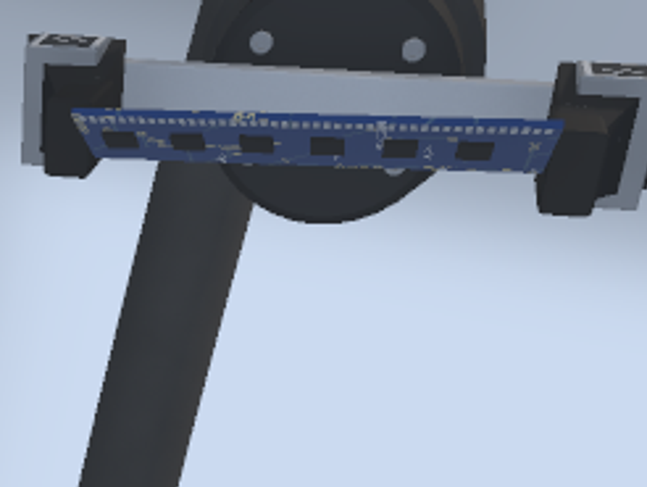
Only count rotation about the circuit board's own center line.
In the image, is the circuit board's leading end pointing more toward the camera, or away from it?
toward
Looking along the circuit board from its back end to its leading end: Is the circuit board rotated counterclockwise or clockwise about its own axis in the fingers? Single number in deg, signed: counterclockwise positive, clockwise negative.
-2.1
